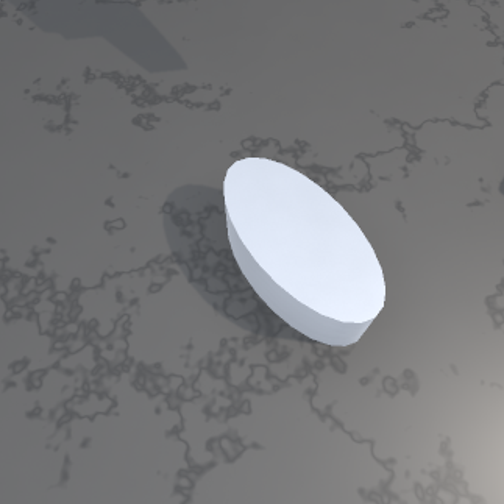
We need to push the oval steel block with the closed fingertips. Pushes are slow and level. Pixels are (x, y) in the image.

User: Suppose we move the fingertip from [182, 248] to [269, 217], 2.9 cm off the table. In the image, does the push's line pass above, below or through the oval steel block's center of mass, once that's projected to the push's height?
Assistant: Above it

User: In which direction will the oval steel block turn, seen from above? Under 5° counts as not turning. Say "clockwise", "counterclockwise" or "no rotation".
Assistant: clockwise
